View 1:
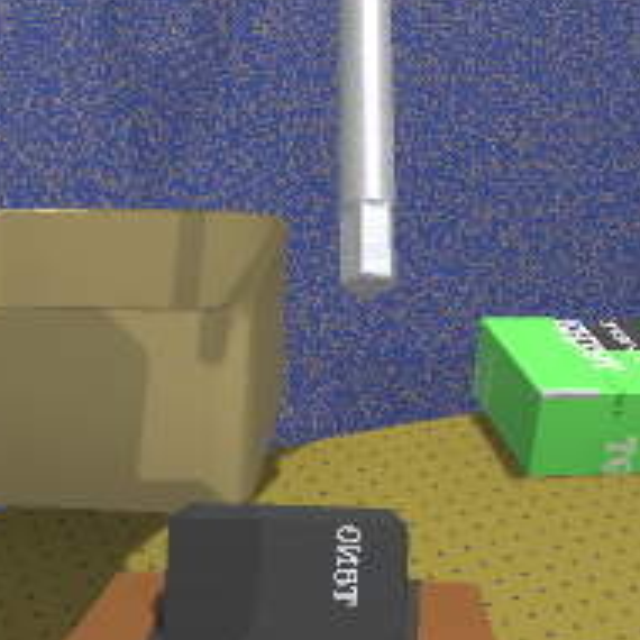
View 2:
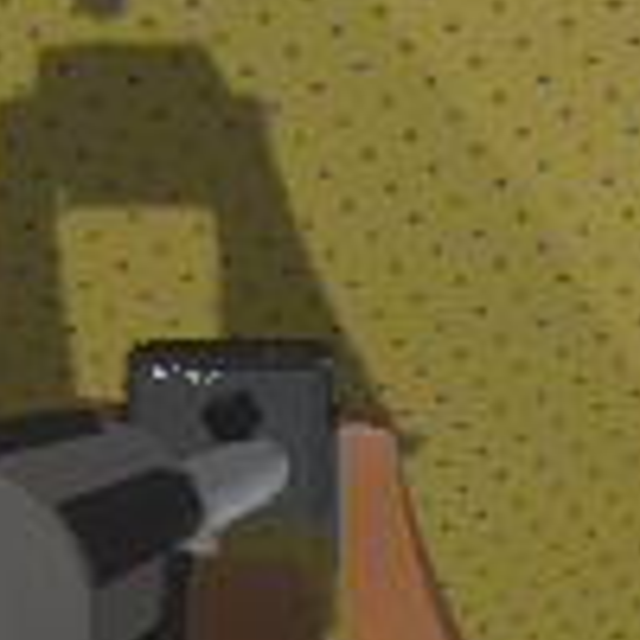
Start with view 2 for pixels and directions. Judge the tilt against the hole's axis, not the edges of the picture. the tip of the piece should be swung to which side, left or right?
left

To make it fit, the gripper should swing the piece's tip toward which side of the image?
Left

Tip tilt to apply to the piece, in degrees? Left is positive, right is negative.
+4°

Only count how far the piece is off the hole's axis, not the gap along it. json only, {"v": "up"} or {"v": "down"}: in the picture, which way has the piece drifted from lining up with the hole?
{"v": "down"}

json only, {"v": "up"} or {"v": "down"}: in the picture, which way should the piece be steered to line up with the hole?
{"v": "up"}

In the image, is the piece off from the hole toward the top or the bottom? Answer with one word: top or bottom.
bottom

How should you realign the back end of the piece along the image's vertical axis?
Tilt it down

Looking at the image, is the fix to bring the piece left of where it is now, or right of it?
The fix is to bring it left.

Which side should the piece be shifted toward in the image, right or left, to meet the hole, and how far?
Left, 5.5 mm

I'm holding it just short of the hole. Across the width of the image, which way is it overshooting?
To the right.
